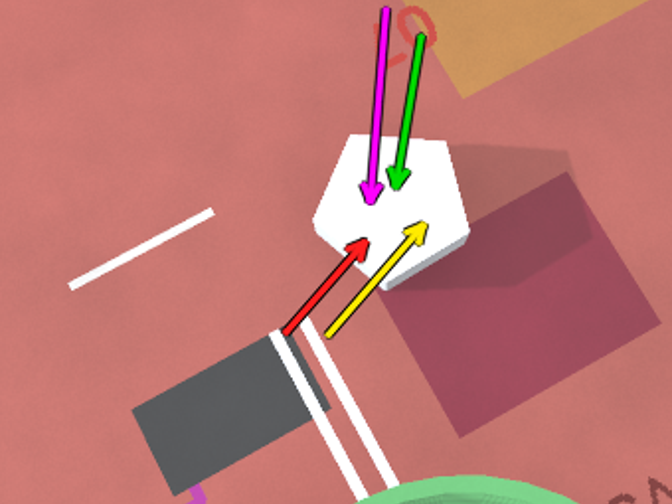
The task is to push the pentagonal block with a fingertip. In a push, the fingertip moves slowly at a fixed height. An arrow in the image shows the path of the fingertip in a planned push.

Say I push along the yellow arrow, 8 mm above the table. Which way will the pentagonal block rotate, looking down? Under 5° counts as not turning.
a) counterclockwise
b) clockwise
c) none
a
